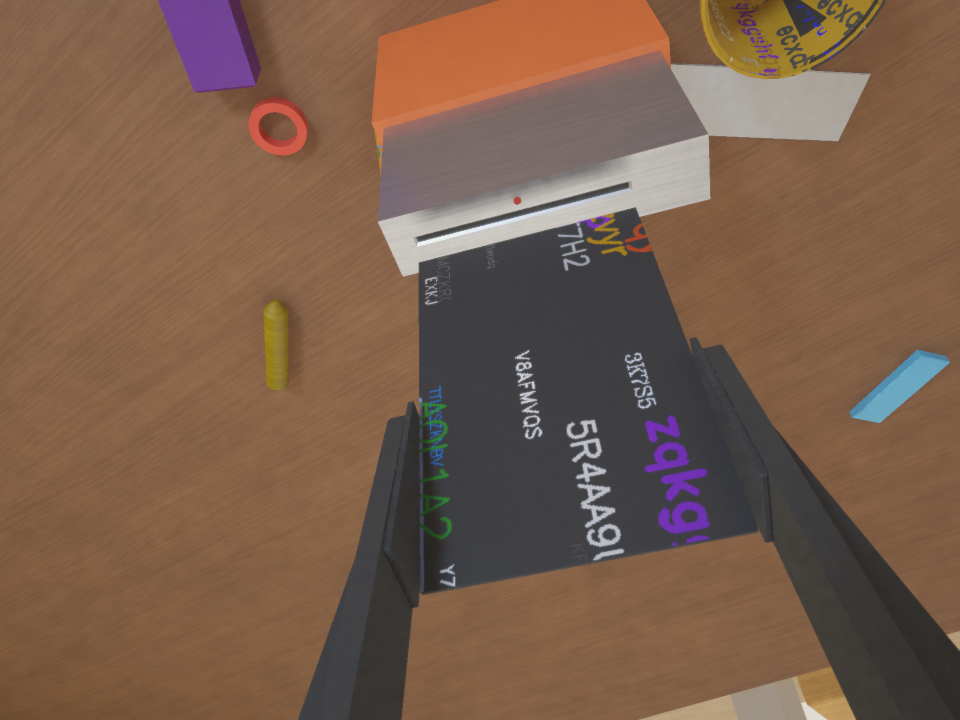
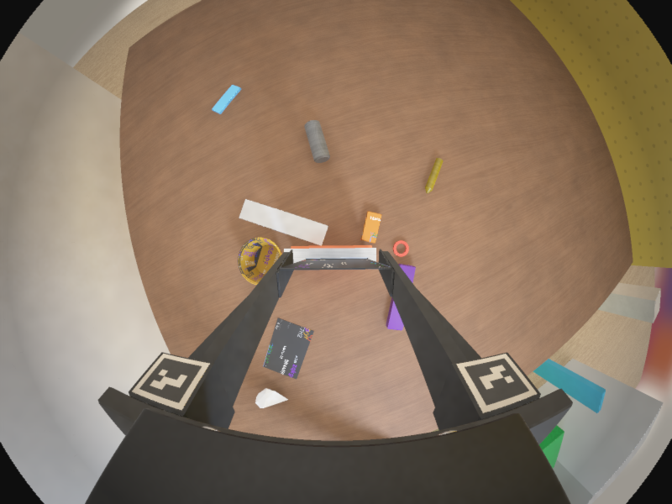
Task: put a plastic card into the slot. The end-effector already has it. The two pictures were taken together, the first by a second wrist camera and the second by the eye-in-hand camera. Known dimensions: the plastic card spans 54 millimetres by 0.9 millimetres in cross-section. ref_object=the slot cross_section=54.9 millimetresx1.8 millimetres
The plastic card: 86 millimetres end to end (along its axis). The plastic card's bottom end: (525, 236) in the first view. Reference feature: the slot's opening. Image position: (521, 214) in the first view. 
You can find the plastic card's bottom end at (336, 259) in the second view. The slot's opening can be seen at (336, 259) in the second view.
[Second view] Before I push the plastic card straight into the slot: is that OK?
Yes. It's lined up and straight, so push it straight in.
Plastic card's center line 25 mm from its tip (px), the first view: (537, 305)
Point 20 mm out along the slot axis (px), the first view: (530, 264)
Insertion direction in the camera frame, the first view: [-0.07, -0.72, 0.69]
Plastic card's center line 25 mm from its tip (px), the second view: (336, 261)
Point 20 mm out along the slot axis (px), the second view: (336, 260)
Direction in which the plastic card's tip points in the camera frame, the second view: [0.02, -0.01, 1.00]
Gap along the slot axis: 9.1 mm
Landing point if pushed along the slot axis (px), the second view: (336, 259)
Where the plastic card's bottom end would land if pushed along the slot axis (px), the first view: (521, 214)
